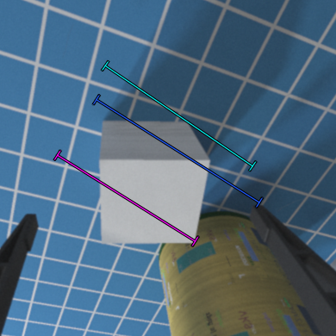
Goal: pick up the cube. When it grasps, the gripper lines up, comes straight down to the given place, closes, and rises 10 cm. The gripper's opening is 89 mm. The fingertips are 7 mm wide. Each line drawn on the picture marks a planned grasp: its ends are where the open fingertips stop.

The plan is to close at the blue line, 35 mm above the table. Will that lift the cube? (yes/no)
no
